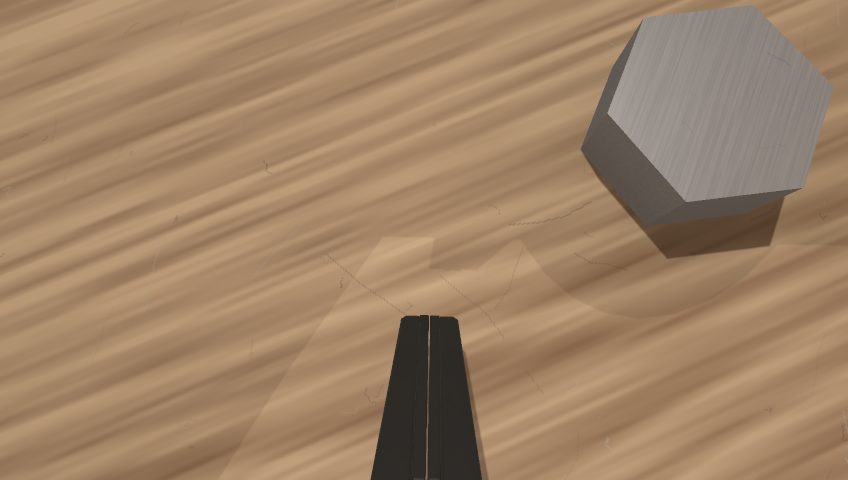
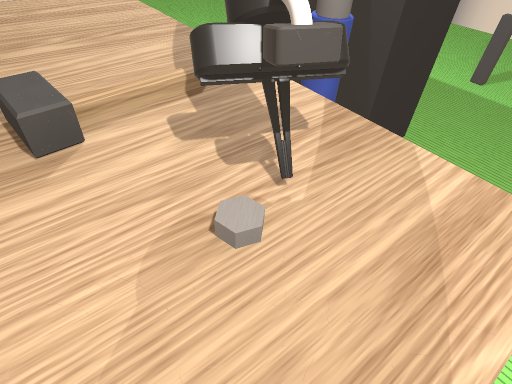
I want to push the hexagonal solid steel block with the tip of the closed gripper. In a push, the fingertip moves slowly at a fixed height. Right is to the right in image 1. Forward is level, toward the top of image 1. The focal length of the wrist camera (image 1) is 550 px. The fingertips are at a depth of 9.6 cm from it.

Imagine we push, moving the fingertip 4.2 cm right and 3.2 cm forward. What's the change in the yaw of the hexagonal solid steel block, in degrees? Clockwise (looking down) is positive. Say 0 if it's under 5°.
0

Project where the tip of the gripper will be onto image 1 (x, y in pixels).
(657, 148)

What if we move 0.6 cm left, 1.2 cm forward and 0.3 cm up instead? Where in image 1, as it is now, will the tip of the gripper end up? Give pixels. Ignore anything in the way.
(393, 255)
